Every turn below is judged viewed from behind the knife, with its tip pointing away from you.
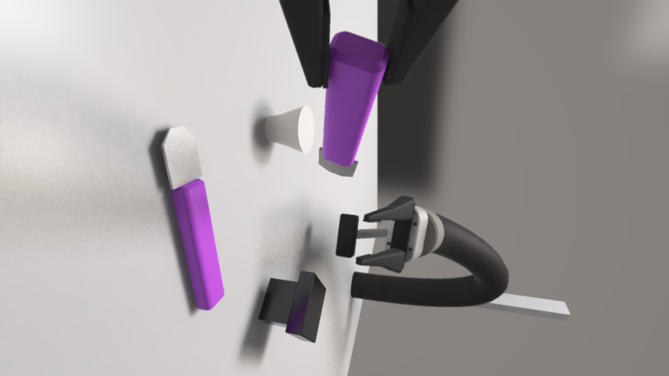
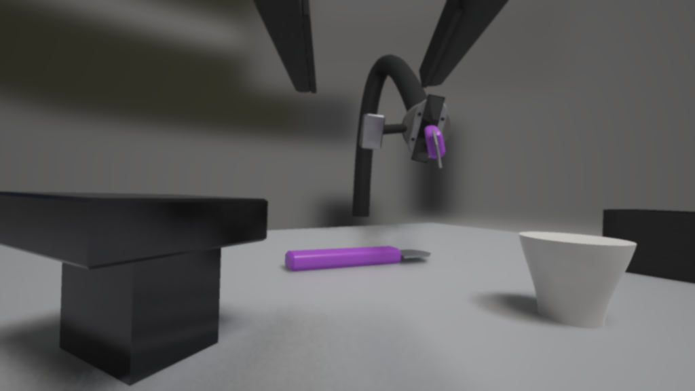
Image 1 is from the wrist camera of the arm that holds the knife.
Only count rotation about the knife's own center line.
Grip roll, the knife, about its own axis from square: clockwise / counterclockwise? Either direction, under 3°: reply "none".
Clockwise
